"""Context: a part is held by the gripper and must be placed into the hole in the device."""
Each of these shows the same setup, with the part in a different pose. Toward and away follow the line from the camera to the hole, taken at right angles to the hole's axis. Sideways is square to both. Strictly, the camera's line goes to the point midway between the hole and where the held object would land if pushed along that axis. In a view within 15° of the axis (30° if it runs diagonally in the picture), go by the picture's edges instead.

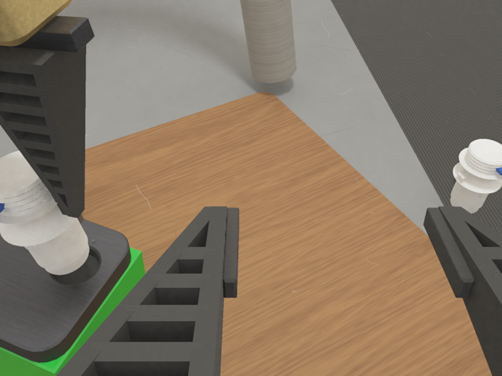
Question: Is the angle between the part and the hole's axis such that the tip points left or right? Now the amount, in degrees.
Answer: right, 9 deg

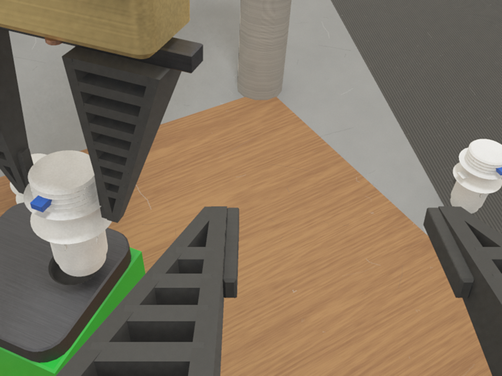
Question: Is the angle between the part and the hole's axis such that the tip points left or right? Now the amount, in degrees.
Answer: left, 3 deg

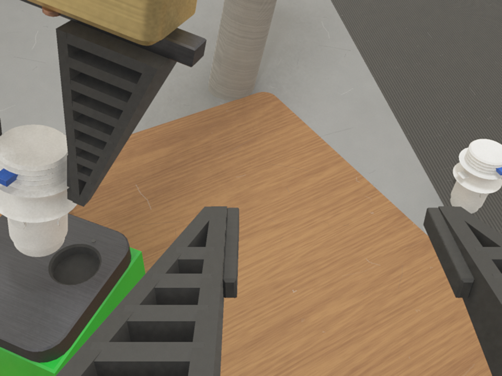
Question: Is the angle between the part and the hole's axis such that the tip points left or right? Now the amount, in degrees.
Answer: left, 11 deg

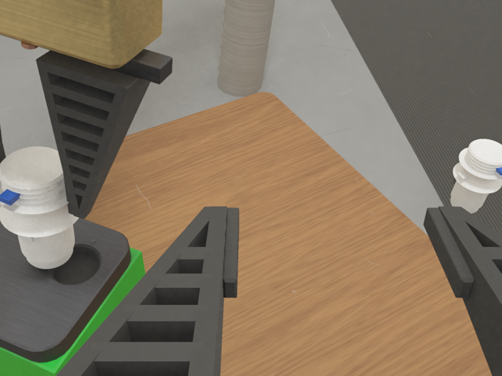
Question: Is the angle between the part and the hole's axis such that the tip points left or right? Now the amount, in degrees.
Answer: left, 6 deg

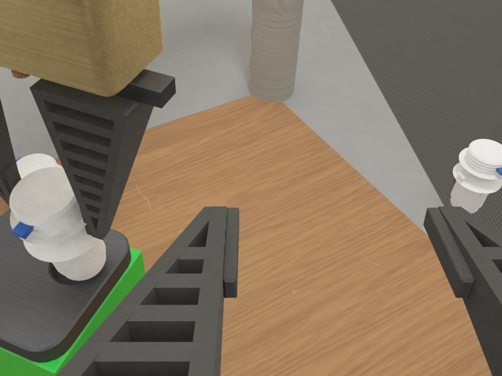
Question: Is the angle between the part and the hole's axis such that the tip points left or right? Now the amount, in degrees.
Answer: right, 7 deg

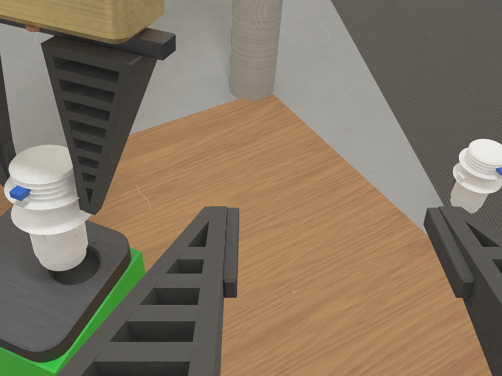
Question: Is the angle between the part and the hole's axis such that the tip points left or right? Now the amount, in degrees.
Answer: left, 5 deg

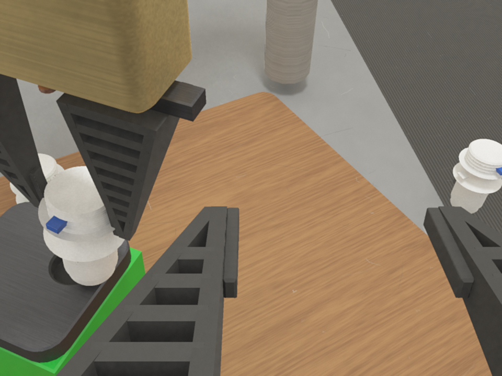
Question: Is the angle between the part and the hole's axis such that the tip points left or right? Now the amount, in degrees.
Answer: left, 4 deg

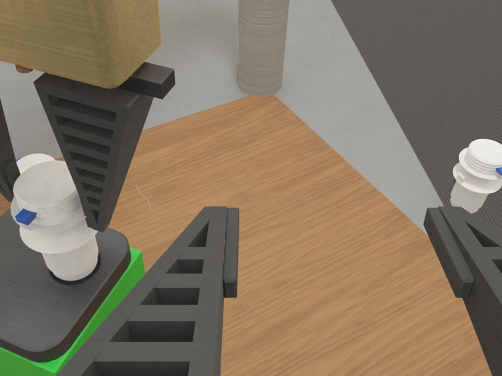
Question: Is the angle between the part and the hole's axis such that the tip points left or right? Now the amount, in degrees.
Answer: 0 deg
